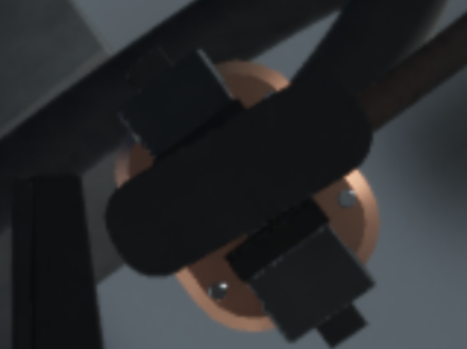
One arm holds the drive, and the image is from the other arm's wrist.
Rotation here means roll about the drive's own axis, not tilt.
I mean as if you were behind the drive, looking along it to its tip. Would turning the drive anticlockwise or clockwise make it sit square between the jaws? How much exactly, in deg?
clockwise, 6 deg
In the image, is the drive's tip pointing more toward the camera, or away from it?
toward
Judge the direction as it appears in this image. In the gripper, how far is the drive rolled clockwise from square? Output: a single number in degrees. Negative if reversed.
+6
